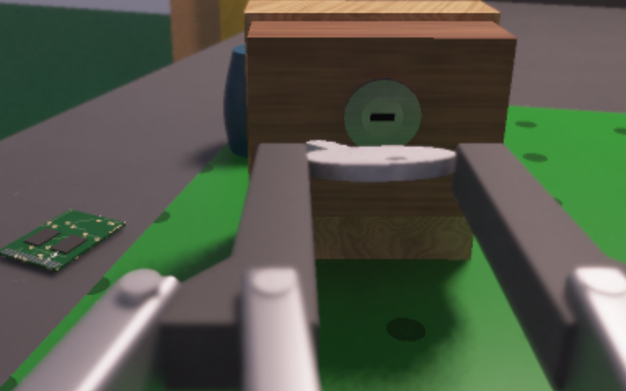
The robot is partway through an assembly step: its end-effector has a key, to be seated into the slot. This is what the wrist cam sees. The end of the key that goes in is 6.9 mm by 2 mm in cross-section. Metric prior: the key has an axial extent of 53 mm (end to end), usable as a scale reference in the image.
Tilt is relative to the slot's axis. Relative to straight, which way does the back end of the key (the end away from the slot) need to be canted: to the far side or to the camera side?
Far side
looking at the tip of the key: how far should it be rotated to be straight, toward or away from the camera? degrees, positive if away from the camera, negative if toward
-11°
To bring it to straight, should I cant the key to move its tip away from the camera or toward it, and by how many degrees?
Tip toward the camera, 11°
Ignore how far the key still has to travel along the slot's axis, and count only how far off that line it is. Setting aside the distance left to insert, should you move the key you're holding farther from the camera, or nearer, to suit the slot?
Farther
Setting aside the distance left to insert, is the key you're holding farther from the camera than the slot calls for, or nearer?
Nearer
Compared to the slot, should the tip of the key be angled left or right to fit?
Right.
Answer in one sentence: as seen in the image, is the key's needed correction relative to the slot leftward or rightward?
Its needed correction is rightward.
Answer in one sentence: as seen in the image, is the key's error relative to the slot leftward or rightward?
Its error is leftward.
